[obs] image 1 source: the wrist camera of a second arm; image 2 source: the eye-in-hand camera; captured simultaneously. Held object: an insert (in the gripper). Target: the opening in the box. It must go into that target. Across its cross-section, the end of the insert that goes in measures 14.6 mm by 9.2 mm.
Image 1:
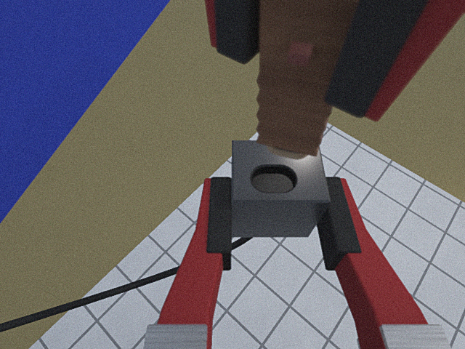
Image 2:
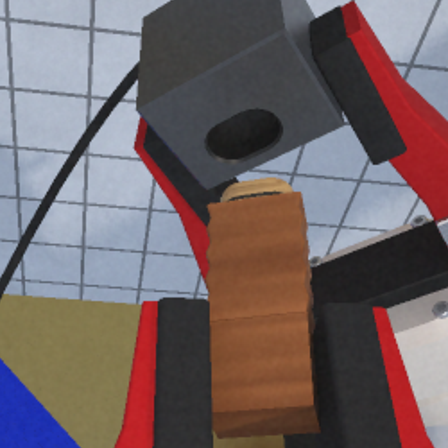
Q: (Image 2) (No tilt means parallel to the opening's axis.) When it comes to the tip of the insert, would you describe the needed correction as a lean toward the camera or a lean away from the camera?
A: Away
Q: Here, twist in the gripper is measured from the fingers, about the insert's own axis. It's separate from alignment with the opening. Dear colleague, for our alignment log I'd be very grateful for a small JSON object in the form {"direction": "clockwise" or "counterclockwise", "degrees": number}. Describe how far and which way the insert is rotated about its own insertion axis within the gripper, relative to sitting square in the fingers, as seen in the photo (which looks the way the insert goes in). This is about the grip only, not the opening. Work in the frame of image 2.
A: {"direction": "counterclockwise", "degrees": 17}
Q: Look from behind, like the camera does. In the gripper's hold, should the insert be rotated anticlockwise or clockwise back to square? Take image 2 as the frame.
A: It should be rotated clockwise by 17 degrees.
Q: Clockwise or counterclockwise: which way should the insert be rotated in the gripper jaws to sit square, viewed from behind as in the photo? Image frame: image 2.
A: Clockwise
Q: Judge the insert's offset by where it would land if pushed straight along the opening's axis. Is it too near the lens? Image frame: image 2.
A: Yes
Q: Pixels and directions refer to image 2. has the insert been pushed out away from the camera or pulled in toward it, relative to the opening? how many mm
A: pulled in toward the camera, 1.2 mm
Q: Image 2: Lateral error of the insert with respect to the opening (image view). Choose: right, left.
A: Right
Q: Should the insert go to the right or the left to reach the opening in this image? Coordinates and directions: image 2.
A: The left
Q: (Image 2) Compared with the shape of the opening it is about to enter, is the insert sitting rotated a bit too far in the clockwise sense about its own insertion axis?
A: Yes
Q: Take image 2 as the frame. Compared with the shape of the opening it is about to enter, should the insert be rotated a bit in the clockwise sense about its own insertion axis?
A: No
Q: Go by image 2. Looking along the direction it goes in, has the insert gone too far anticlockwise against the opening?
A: No
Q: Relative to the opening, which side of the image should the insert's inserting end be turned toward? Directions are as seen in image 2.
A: Left
